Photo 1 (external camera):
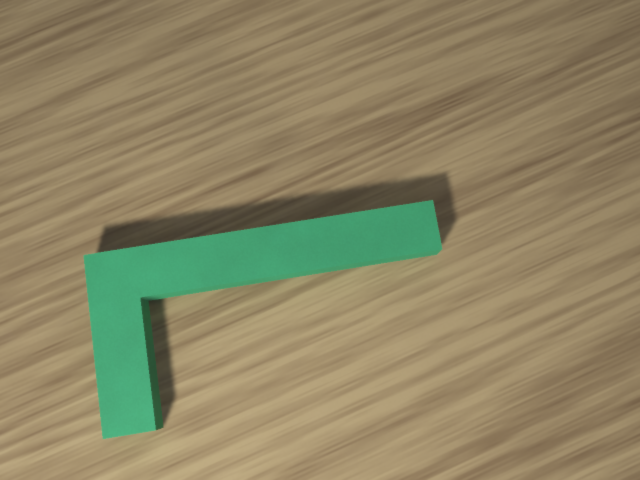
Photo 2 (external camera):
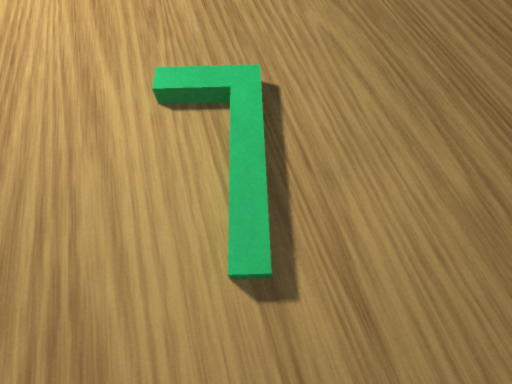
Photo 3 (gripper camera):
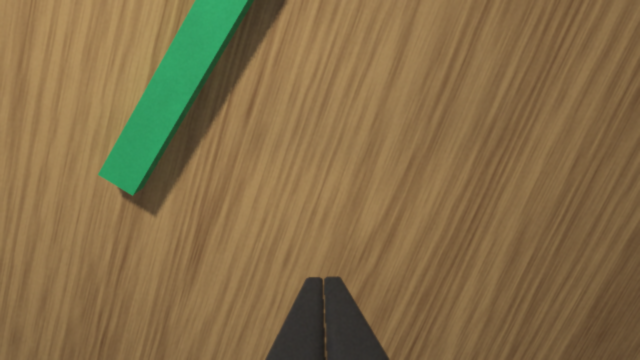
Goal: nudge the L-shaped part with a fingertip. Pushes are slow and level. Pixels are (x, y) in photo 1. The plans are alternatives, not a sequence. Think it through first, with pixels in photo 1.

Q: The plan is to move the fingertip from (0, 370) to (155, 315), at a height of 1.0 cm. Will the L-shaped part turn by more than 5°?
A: Center of mass: (228, 284)
Looking along the push, its line passes 0.2 cm right of the center of mass.
That leaves almost no lever to turn it.
Answer: No.

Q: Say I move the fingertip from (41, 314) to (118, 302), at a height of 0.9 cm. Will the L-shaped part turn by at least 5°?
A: Center of mass: (228, 284)
The line of the push goes through the center of mass.
That leaves almost no lever to turn it.
Answer: No

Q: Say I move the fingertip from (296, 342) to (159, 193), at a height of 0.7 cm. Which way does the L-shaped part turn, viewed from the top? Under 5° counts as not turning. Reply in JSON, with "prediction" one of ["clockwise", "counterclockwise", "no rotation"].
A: Center of mass: (228, 284)
Looking along the push, its line passes 0.5 cm right of the center of mass.
Pushing on the right turns it counterclockwise.
Answer: {"prediction": "counterclockwise"}
